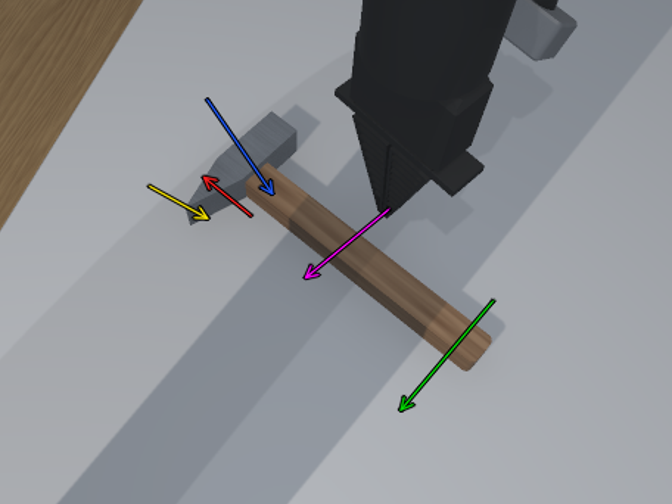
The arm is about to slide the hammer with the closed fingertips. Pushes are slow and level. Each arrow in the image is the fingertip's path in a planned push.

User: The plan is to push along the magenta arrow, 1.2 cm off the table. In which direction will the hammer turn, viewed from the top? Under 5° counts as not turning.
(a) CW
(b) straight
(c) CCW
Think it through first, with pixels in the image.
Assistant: The push goes from [388, 209] to [305, 277].
In the image, it goes mostly left.
The center of mass is at [260, 175].
The push's line passes below the center of mass.
Pushing left, below the center of mass, turns it clockwise.
Answer: a
